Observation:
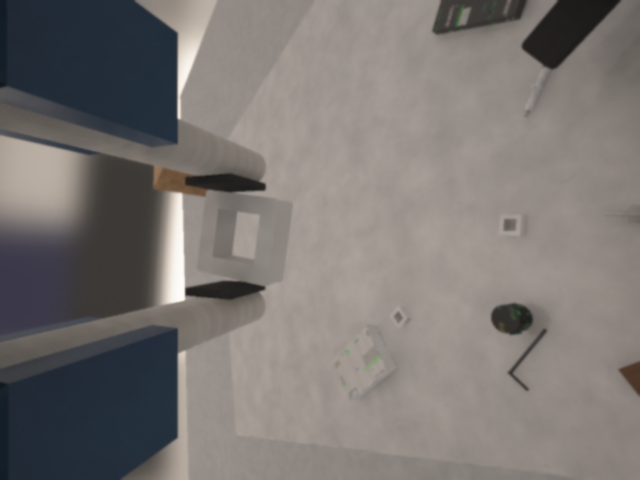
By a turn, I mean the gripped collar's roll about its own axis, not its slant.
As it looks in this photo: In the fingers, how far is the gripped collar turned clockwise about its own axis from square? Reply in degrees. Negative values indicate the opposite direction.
8
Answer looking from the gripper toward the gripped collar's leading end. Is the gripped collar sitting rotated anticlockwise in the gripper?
No
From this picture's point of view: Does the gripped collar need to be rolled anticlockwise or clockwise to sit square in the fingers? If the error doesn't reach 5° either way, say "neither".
Anticlockwise
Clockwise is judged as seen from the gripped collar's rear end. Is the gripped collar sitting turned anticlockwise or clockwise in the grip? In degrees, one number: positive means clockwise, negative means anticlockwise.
8
